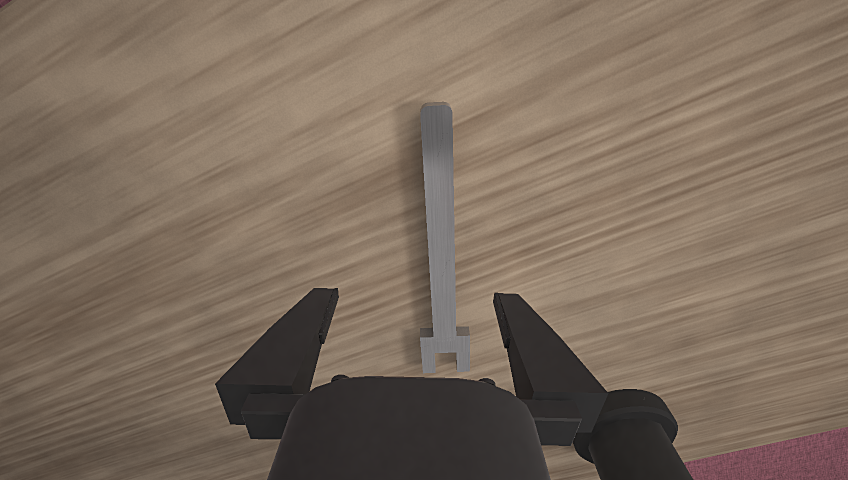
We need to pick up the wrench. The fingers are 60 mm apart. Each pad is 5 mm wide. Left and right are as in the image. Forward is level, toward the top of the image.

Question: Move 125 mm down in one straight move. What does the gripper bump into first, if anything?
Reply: The table
